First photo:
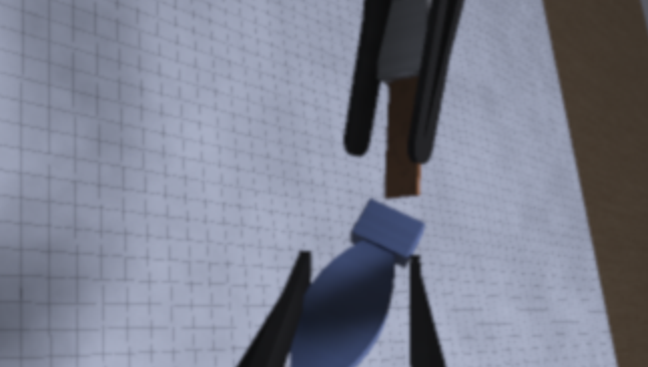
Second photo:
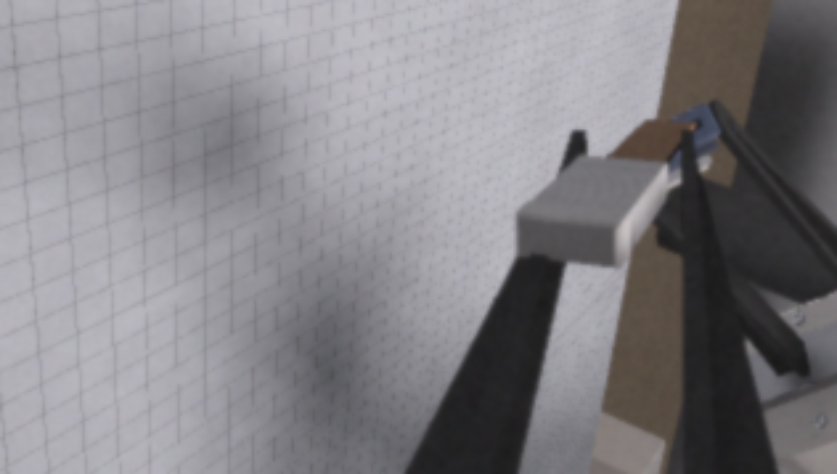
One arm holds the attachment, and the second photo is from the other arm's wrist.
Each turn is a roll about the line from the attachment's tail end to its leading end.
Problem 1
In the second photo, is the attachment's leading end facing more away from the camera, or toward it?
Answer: Toward
